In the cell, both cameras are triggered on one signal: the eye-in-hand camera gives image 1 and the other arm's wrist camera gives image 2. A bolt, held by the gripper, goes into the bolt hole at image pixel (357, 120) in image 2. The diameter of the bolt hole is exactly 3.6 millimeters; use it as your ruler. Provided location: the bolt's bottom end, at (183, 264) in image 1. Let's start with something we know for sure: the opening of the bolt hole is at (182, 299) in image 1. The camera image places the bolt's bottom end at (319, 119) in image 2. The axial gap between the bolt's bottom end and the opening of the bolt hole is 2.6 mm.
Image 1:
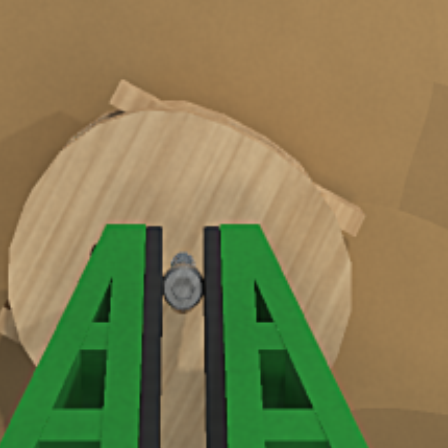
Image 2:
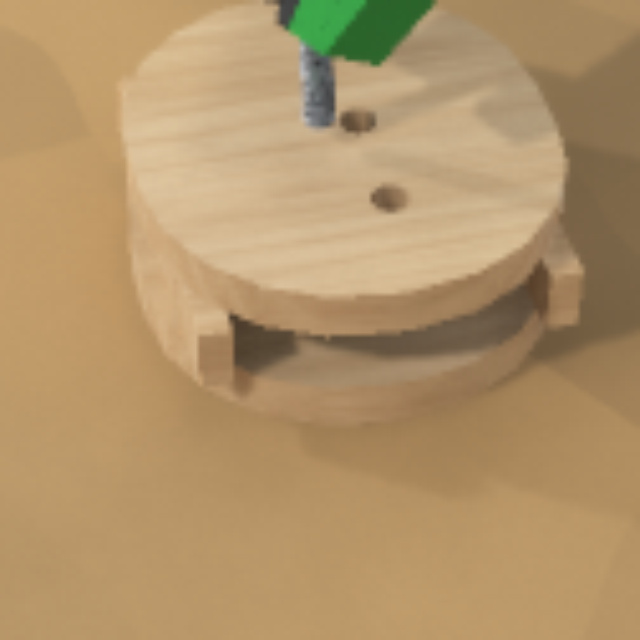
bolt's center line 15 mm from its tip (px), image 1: (183, 284)
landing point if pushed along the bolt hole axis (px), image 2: (319, 142)
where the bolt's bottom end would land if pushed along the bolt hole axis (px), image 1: (183, 259)

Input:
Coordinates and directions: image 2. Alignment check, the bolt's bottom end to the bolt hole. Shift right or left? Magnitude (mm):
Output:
right, 3.5 mm

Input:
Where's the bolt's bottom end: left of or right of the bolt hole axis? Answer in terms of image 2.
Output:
left

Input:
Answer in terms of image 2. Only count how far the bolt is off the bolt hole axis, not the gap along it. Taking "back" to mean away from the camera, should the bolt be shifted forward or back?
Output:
back

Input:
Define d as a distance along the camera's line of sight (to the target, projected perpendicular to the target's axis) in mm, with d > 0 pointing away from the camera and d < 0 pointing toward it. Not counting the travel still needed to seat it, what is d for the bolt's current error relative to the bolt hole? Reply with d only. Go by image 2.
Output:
-3.1
